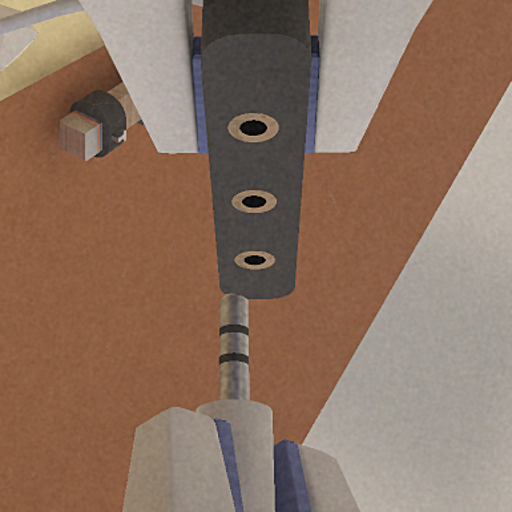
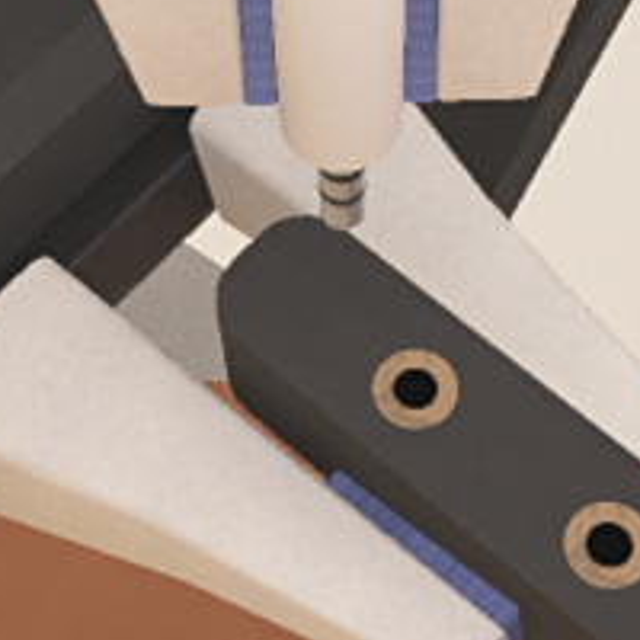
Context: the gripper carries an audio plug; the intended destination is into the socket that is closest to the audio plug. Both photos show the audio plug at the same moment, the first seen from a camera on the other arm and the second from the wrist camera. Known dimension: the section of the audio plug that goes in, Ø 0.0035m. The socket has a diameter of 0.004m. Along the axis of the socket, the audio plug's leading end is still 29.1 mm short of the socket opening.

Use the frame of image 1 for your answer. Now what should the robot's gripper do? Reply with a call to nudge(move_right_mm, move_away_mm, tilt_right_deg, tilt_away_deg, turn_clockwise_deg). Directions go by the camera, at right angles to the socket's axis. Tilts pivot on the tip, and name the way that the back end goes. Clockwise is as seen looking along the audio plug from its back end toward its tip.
nudge(2.5, 5.1, -1, -1, 0)
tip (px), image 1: x=233, y=297
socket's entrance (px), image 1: x=253, y=127
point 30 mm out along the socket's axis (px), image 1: x=254, y=321
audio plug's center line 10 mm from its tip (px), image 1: x=234, y=377
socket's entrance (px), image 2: x=415, y=388
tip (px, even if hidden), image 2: x=342, y=212
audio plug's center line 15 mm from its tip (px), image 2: x=340, y=111
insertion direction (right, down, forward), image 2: [0.06, 0.55, 0.83]
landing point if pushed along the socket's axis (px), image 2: x=352, y=372
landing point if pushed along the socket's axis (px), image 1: x=235, y=106
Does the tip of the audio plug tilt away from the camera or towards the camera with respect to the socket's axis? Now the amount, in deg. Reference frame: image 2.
0°
